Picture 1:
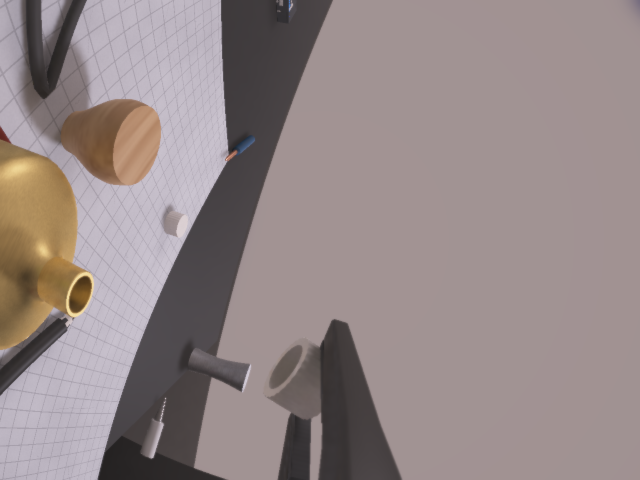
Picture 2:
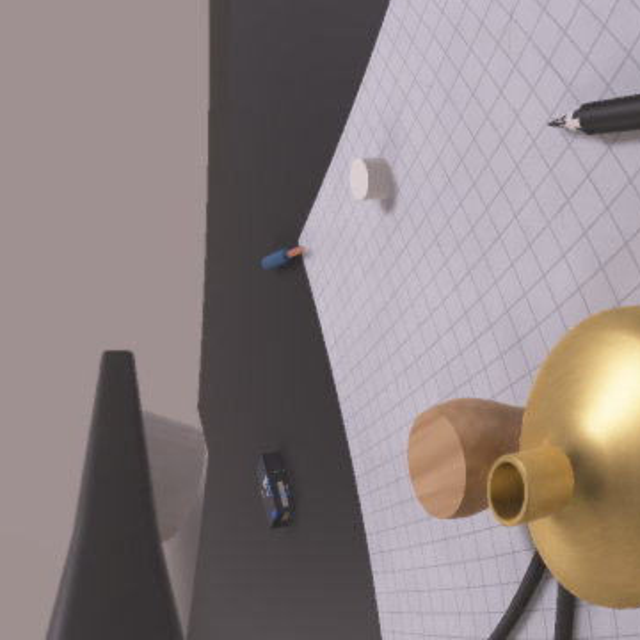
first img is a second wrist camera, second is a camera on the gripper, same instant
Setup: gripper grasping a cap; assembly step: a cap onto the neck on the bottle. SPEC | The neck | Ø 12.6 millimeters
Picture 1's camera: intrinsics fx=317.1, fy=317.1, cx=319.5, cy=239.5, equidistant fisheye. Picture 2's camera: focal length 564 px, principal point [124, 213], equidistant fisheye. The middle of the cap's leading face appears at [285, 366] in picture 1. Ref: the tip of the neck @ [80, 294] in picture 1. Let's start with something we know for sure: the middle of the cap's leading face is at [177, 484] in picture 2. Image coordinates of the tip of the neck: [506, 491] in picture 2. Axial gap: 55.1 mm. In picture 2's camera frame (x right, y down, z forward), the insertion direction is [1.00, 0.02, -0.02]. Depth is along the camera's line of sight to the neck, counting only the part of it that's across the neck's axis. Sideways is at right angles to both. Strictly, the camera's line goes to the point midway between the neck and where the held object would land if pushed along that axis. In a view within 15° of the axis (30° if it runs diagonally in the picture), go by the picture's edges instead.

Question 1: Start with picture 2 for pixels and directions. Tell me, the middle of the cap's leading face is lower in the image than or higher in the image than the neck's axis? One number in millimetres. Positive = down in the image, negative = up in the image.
-6.9

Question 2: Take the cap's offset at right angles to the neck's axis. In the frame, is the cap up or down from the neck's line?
It's up from the line in the frame.

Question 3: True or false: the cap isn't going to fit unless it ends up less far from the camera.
True

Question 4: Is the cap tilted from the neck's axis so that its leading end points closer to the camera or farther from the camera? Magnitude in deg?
Farther, 15°

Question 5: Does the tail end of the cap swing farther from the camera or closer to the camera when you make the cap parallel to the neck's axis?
Farther

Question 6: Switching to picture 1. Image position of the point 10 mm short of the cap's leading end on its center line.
[314, 386]

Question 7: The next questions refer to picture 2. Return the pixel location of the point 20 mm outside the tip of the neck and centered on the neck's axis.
[405, 510]

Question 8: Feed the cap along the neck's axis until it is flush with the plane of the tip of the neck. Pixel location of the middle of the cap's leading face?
[489, 455]

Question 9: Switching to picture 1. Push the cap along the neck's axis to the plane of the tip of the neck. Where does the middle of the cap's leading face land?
[96, 292]
